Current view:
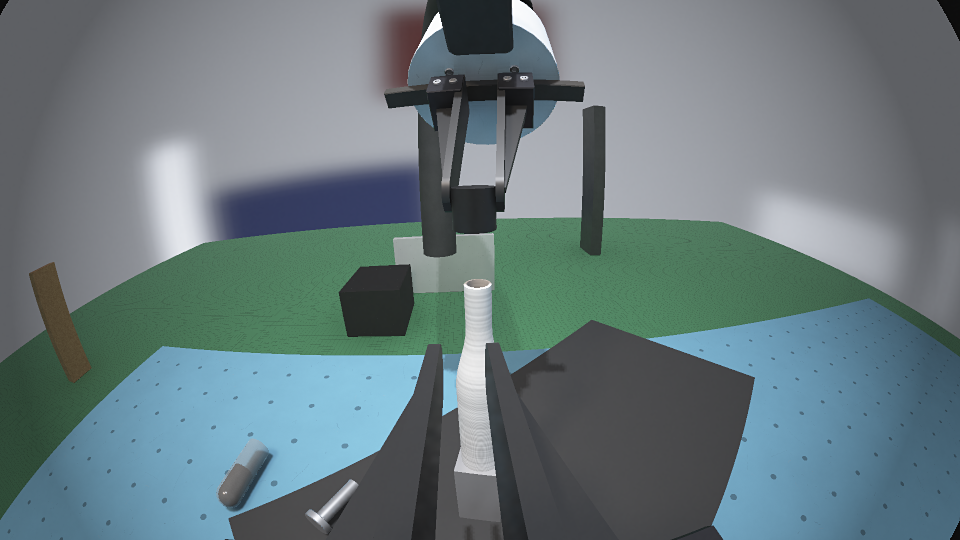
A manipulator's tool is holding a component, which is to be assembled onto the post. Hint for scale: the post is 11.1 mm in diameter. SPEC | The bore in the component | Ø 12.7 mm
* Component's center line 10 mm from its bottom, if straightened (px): (473, 203)
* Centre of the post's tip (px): (477, 283)
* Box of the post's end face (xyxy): [463, 278, 491, 288]
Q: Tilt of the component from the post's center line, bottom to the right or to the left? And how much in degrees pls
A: 0°
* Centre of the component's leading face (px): (474, 229)
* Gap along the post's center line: 21.9 mm
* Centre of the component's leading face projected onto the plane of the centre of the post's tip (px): (476, 283)
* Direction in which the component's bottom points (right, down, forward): [0.03, 0.94, 0.35]
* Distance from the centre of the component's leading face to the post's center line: 0.6 mm
